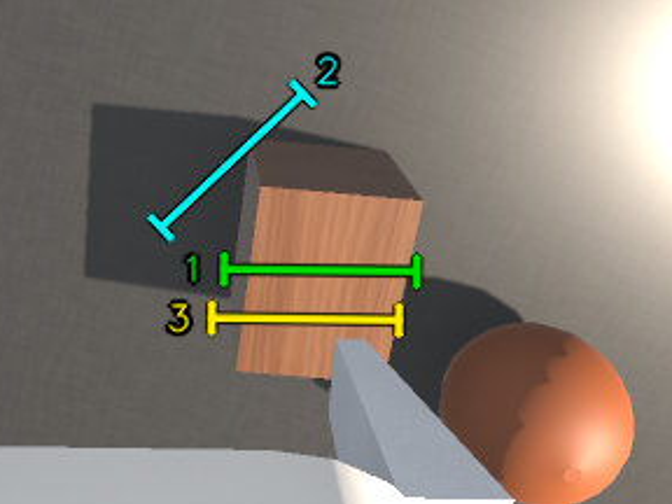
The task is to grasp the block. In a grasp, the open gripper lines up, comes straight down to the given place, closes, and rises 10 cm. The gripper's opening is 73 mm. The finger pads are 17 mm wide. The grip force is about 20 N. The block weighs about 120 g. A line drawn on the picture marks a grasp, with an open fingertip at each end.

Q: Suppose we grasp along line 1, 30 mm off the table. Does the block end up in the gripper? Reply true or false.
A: true
